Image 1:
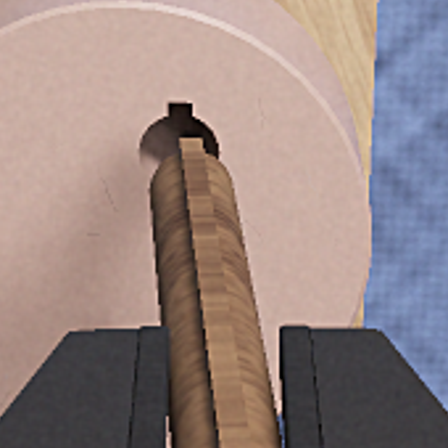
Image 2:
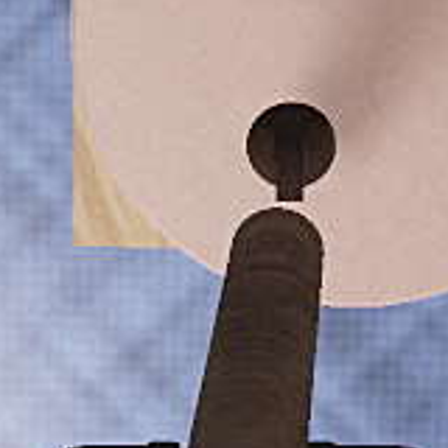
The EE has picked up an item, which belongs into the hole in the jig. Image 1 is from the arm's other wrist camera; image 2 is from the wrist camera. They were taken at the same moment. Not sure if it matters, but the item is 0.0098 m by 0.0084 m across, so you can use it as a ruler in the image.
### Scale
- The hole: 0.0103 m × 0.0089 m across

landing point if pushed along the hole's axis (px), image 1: (193, 119)
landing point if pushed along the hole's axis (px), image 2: (274, 183)
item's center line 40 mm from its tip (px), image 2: (251, 425)

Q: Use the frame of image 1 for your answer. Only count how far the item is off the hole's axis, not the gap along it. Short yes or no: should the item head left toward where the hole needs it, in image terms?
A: Yes

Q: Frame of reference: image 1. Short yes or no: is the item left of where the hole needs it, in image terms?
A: No
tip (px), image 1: (191, 189)
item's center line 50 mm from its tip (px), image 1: (223, 425)
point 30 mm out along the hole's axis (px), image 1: (173, 260)

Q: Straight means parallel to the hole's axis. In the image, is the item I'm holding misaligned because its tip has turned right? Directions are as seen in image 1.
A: No

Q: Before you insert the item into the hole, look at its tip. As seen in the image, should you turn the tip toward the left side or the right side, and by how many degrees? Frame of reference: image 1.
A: The right side, 4 degrees
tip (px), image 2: (277, 251)

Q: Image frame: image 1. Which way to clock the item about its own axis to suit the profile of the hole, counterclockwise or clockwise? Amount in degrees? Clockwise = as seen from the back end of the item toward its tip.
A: clockwise, 1 deg

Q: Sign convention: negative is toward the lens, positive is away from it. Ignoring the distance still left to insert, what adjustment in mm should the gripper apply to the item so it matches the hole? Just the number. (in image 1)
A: 3.9

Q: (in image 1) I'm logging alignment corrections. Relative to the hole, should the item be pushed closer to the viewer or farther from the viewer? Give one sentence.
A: It should be pushed farther from the viewer.
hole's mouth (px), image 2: (291, 145)
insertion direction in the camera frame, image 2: [0.00, -0.34, 0.94]
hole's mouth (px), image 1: (179, 152)
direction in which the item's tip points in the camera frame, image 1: [-0.08, -0.34, 0.94]

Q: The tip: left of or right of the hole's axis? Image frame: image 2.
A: left

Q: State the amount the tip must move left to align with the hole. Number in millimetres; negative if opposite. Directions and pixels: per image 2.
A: -1.9
